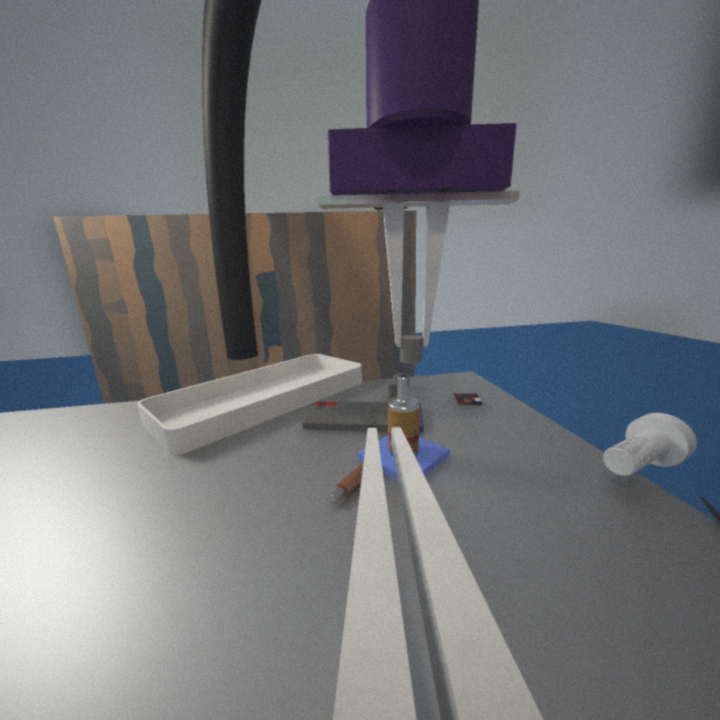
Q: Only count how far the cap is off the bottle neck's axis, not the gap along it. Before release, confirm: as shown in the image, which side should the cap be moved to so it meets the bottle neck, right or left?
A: Left

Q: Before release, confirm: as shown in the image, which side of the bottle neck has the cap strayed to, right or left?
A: Right
